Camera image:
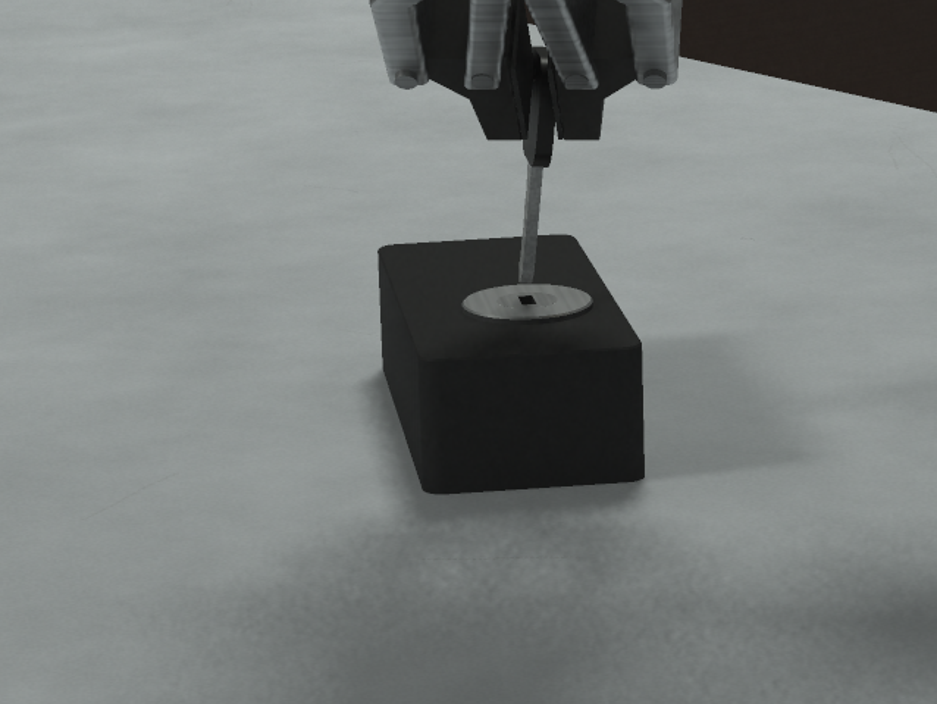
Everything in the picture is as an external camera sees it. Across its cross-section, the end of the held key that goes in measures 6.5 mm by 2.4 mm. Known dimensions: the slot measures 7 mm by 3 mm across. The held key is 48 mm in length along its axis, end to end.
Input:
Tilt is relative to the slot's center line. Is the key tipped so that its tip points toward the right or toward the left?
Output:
Its tip points toward the left.
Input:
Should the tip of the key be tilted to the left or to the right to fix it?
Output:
The tip should be tilted to the right.
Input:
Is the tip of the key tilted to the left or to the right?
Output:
The tip is tilted to the left.
